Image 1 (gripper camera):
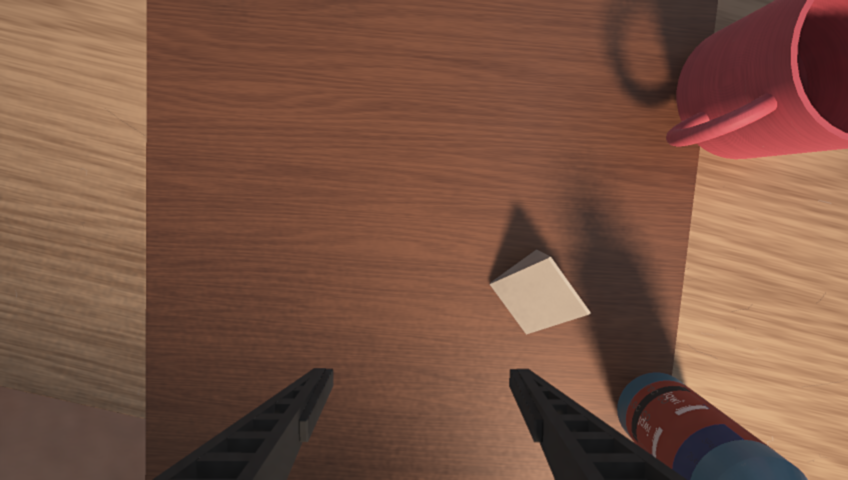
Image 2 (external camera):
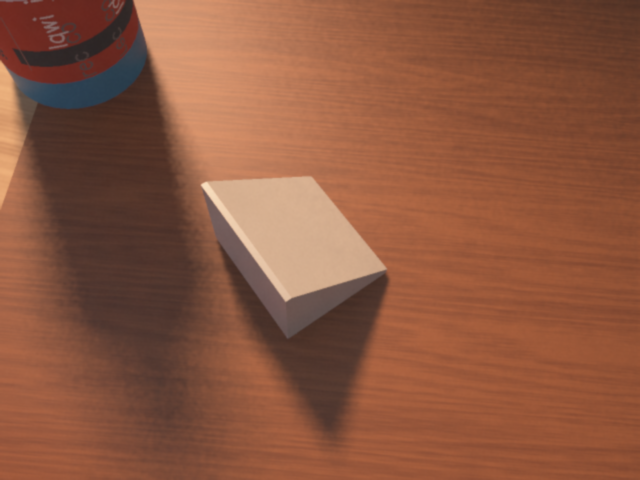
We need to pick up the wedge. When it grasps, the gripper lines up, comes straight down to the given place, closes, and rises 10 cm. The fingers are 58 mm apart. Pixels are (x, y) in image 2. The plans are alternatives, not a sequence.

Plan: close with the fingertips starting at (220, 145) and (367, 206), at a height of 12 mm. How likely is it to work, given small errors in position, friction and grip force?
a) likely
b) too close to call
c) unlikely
c

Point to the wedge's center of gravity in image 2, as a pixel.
(285, 248)

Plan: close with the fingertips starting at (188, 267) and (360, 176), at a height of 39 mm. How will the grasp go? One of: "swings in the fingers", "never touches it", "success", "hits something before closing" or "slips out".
never touches it
